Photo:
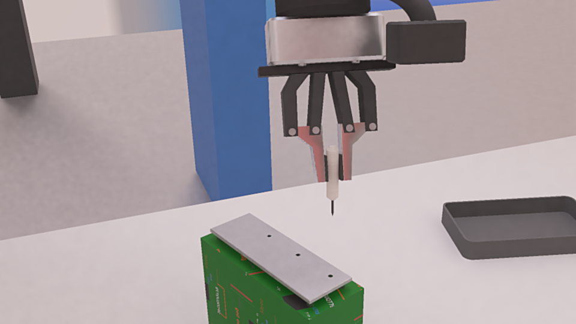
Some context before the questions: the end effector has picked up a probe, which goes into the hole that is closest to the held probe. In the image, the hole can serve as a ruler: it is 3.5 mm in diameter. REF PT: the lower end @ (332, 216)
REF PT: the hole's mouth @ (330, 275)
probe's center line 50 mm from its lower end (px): (332, 147)
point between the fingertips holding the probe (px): (333, 180)
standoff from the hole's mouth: 49.6 mm
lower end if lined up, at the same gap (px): (331, 215)
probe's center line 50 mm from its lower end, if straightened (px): (333, 148)
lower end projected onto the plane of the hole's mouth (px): (331, 276)
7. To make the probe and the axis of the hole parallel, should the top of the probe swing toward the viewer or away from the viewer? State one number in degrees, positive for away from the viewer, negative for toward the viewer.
-1.6
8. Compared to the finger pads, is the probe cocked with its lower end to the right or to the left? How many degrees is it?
right, 0.5 degrees
